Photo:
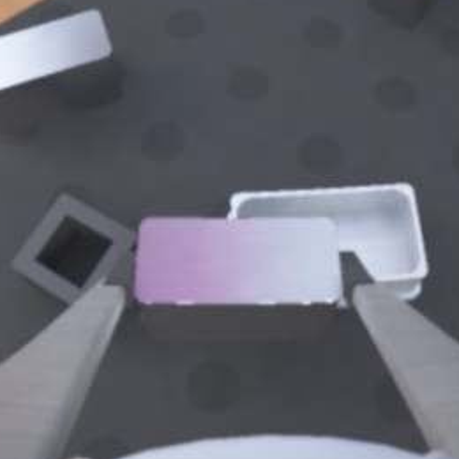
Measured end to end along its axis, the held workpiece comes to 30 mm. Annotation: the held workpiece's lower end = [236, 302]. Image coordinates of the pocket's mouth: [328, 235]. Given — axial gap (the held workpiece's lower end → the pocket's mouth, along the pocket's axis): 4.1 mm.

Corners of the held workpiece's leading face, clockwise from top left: [150, 264], [321, 264], [328, 339], [145, 340]
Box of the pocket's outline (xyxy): [235, 187, 423, 285]
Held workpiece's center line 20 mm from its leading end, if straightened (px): [235, 283]
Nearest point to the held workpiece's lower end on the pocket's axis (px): [329, 231]
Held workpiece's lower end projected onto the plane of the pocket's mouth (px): [237, 306]
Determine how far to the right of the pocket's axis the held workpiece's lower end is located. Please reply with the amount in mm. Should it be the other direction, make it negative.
-26
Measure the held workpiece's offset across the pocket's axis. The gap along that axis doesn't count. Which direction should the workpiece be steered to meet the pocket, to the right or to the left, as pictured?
It should be steered to the right.
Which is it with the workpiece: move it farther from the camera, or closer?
Move it farther from the camera, 29 mm.
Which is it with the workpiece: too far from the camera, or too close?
Too close to the camera, 29 mm.
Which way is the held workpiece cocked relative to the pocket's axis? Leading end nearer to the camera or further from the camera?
Nearer
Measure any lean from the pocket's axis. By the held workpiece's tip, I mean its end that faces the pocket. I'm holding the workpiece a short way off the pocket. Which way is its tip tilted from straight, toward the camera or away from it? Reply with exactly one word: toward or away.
toward
